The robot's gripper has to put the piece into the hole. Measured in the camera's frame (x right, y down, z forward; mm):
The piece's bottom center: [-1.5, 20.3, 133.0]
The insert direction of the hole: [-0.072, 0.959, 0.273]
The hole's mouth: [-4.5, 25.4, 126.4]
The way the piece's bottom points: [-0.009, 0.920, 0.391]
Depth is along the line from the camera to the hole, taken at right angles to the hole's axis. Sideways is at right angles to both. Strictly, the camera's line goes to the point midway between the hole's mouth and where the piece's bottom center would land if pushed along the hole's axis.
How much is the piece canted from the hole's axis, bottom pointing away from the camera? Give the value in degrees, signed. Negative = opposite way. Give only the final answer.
7.2

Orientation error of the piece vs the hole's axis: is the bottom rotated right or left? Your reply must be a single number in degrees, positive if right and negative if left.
3.5

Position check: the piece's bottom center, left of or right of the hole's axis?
right

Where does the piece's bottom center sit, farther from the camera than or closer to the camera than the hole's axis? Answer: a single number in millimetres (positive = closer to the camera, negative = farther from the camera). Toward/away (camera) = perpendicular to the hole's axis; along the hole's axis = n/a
-7.8
